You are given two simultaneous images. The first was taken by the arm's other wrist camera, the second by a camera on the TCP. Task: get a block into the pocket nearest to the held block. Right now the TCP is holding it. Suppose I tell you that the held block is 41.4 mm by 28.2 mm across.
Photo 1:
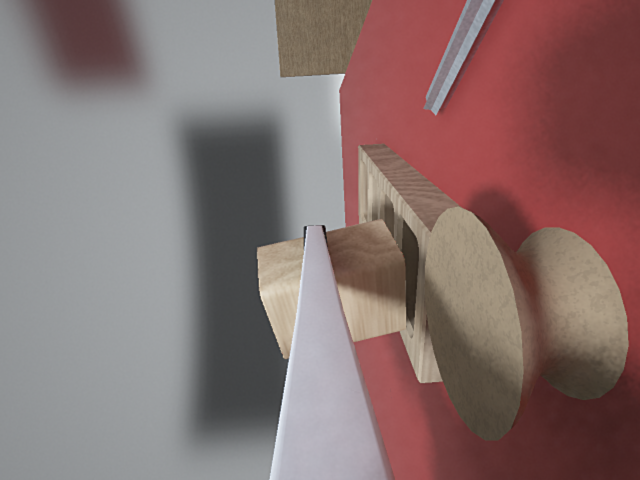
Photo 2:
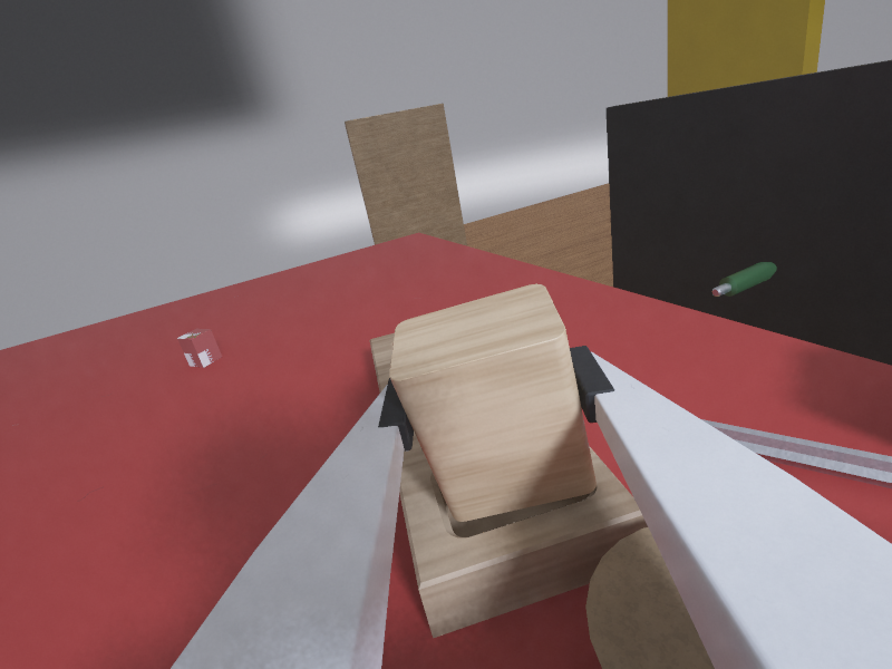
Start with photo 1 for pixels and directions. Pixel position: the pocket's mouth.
(405,275)
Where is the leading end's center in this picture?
(393,274)
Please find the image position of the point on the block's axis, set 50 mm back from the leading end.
(274,303)
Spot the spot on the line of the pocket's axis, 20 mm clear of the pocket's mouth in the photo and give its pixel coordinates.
(357,278)
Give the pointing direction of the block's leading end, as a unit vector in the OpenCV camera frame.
[0.97, -0.23, 0.04]
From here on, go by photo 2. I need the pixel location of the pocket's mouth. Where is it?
(508,480)
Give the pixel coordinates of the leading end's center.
(516,469)
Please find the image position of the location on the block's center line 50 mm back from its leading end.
(472,332)
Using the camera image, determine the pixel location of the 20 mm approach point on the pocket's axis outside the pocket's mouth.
(500,426)
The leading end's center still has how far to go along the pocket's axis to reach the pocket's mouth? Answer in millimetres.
5.5 mm
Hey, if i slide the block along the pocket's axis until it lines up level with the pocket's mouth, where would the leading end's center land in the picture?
(518,483)
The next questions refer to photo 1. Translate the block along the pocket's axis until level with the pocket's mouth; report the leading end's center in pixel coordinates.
(407,273)
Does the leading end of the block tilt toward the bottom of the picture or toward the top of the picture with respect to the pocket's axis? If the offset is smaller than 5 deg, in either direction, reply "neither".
Up
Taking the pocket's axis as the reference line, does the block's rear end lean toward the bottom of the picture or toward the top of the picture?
Down
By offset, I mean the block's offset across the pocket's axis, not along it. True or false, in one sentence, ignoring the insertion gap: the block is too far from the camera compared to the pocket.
False, it is not too far from the camera.
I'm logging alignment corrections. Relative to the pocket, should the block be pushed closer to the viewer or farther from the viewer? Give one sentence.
It should be pushed farther from the viewer.
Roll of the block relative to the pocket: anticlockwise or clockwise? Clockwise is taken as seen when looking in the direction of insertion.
Clockwise
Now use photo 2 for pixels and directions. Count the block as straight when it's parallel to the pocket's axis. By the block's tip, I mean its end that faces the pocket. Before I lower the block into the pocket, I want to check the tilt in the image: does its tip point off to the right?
Yes
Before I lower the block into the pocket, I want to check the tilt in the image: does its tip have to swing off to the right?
No
